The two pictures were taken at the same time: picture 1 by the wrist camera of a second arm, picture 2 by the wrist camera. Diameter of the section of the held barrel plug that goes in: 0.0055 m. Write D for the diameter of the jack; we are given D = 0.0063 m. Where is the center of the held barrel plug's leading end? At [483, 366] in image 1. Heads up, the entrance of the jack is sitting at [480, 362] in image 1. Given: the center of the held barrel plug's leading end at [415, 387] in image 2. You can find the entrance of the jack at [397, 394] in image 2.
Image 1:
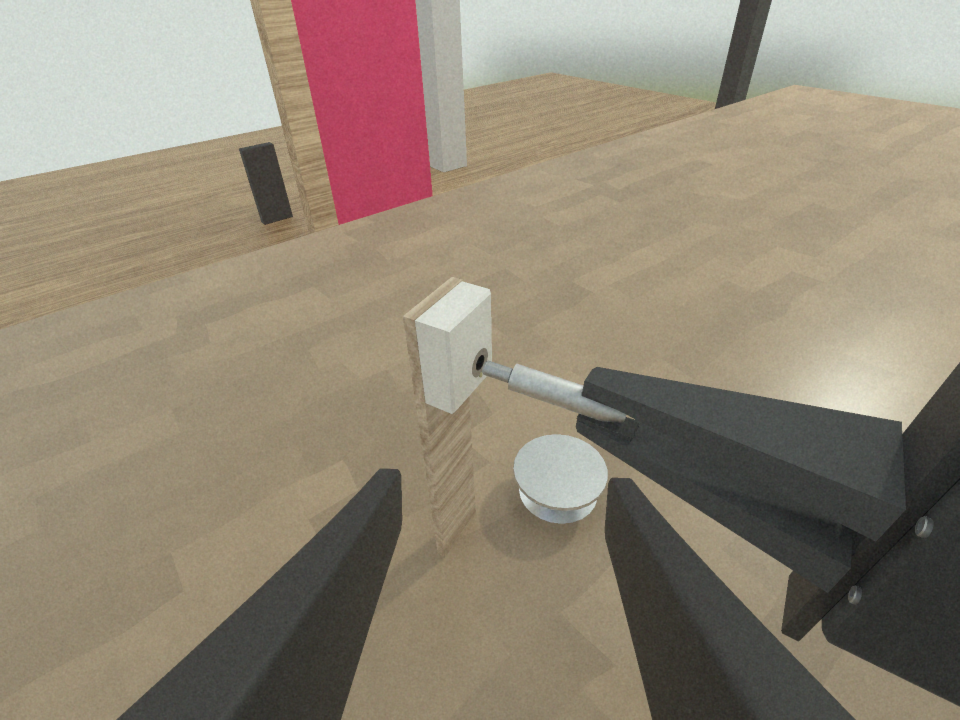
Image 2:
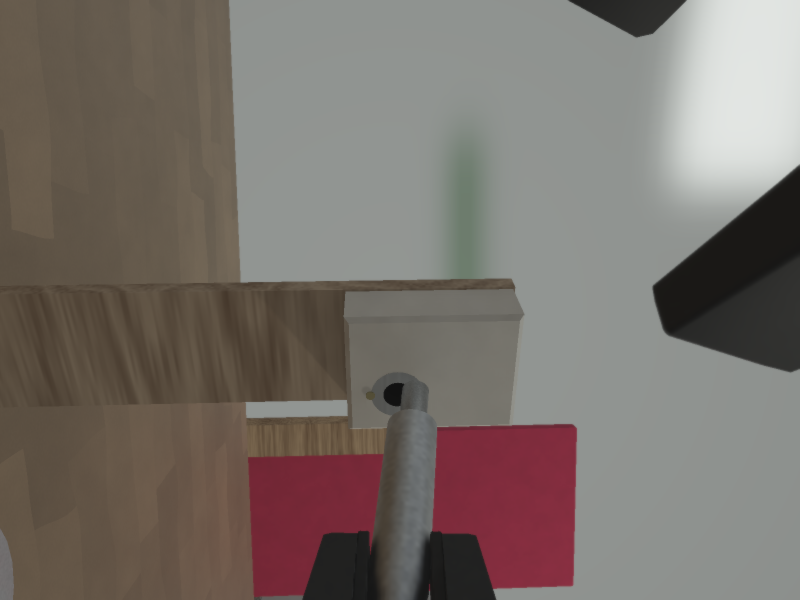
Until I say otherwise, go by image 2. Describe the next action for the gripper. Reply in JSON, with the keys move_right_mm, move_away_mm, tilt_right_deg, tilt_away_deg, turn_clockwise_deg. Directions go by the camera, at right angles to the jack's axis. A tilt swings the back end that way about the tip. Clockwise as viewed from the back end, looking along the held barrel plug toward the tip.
{"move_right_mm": -4.0, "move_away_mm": 4.8, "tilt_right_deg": 8, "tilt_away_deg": -8, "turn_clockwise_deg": 0}
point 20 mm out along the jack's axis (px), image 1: [527, 379]
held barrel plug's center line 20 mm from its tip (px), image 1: [536, 384]
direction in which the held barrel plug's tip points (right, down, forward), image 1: [-0.92, -0.31, 0.23]
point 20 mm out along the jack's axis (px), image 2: [401, 455]
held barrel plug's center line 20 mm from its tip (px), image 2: [408, 463]
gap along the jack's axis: 4.8 mm
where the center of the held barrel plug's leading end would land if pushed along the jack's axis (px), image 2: [414, 374]
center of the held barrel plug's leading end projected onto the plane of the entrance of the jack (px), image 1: [472, 362]
